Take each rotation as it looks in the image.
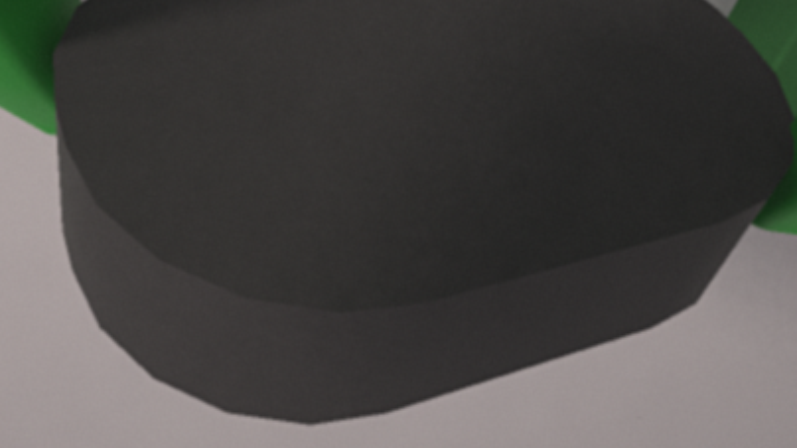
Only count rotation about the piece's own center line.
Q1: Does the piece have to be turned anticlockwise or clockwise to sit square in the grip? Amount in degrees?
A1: 30° clockwise
